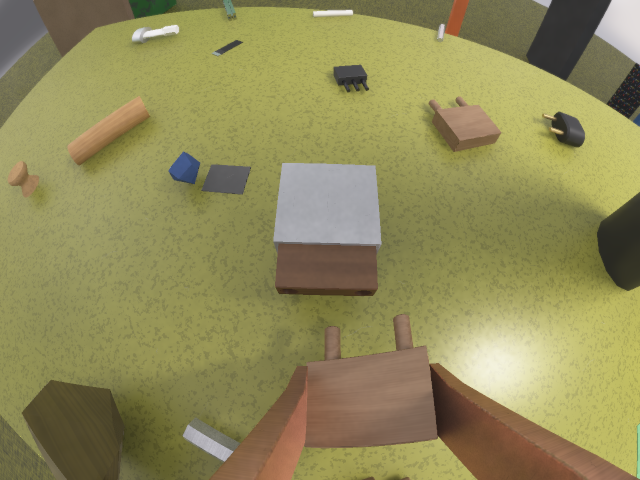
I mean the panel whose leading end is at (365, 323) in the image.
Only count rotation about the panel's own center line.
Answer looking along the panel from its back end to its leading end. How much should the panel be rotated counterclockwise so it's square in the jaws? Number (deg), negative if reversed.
-21.7
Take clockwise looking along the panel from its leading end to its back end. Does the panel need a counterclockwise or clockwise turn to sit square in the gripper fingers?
Counterclockwise
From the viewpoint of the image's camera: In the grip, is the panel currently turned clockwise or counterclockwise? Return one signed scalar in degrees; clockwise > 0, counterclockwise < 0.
-21.7
